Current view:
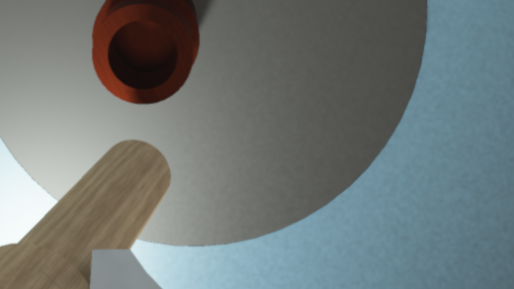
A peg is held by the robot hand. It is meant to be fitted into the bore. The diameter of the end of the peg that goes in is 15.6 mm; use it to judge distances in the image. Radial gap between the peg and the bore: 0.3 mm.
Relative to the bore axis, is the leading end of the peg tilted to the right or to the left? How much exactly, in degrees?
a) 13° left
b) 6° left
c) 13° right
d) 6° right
c
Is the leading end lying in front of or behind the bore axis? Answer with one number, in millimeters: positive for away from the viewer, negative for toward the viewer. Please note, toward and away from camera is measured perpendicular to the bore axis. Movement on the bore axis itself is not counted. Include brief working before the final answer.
Leading end at (138, 170), bore at (142, 55)
Gap along the axis ≈ 18.1 mm
Pushed straight in, it lands at (142, 142)
Its miss has a component of 85.5 px away from the viewer
Scale that way ≈ 4.04 px/mm
Offset = 85.5 / 4.04 = 21.2 mm
Answer: 21.2
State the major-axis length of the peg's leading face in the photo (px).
53 px
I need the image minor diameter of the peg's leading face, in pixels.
47 px
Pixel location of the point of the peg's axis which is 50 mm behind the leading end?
(47, 284)
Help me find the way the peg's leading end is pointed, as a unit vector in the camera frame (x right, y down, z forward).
[0.24, -0.36, 0.90]
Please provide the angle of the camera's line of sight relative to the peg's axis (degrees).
27°
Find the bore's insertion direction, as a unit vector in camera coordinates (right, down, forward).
[0.01, -0.39, 0.92]
